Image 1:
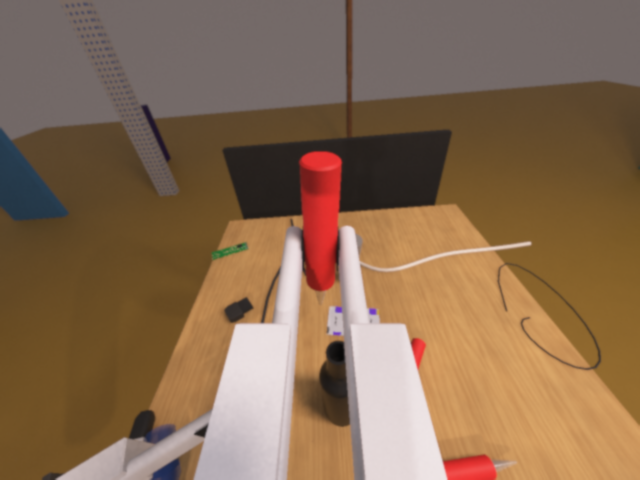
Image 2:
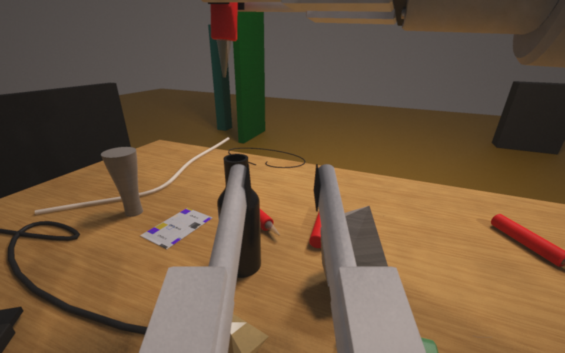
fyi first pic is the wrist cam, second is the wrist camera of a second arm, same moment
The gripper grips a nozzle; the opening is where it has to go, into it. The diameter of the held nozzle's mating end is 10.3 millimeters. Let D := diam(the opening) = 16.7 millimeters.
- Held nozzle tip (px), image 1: (320, 304)
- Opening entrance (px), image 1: (338, 352)
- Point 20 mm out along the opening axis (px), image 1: (337, 339)
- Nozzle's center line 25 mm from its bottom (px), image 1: (320, 280)
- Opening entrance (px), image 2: (235, 157)
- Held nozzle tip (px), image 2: (224, 77)
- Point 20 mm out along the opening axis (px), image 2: (234, 135)
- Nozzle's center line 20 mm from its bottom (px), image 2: (224, 47)
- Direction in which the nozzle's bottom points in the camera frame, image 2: [-0.08, 0.92, 0.38]
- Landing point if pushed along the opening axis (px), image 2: (230, 162)
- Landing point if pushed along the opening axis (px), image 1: (326, 353)
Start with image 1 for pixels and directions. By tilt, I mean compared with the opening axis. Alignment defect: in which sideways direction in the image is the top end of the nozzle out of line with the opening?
Right
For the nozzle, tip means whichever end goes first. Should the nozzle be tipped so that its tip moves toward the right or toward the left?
Its tip should move toward the right.
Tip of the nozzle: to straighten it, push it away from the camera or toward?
Toward
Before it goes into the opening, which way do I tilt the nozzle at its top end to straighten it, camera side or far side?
Far side
